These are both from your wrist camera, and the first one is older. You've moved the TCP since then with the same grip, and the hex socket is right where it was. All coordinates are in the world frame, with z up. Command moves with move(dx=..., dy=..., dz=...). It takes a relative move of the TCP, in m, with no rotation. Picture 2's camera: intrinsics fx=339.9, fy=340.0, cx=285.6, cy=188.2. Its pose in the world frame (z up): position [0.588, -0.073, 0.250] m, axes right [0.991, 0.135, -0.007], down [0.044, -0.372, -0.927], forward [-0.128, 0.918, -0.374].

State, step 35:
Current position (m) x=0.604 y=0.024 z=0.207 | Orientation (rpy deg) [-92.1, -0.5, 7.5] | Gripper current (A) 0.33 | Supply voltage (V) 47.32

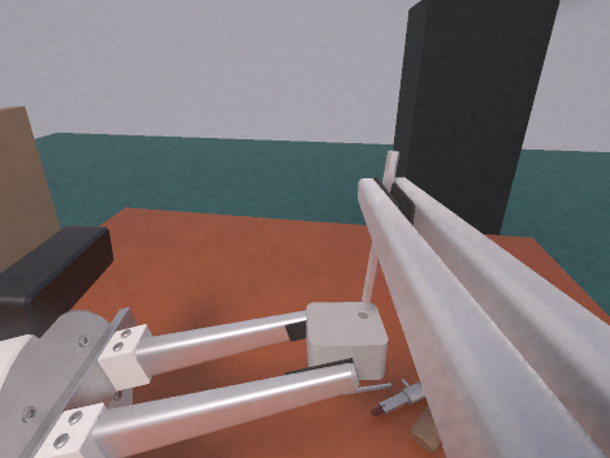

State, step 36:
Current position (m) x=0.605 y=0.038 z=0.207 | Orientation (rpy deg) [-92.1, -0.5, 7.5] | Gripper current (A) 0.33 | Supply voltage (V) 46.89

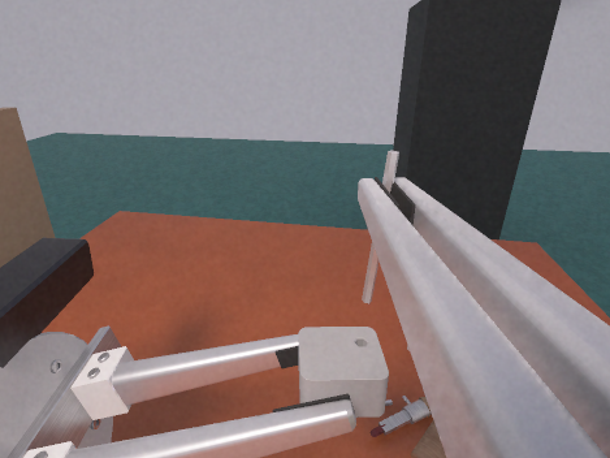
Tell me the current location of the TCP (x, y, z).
x=0.605 y=0.038 z=0.207
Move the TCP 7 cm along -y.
move(dx=0.000, dy=-0.070, dz=0.000)
